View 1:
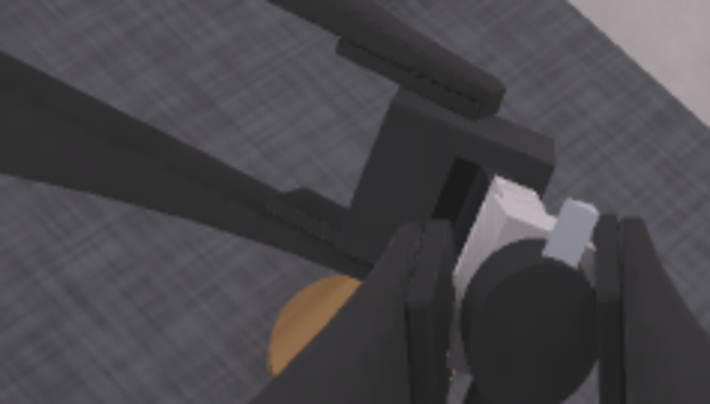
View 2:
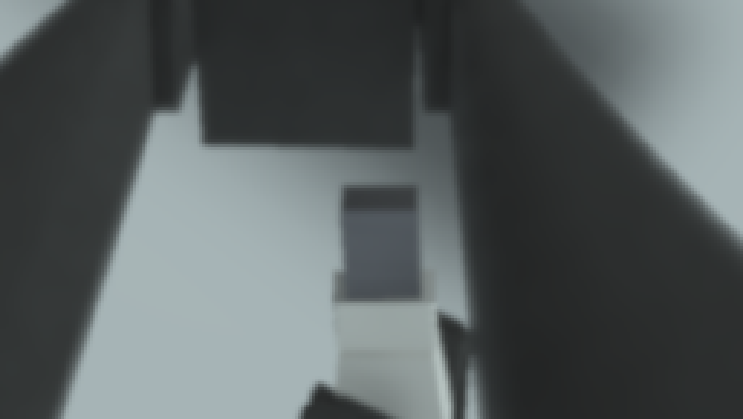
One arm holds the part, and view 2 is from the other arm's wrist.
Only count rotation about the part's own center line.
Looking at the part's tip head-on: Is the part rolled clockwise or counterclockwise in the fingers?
Counterclockwise

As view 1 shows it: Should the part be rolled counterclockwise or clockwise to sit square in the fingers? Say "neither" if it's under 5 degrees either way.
Counterclockwise

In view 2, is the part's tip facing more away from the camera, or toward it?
Toward
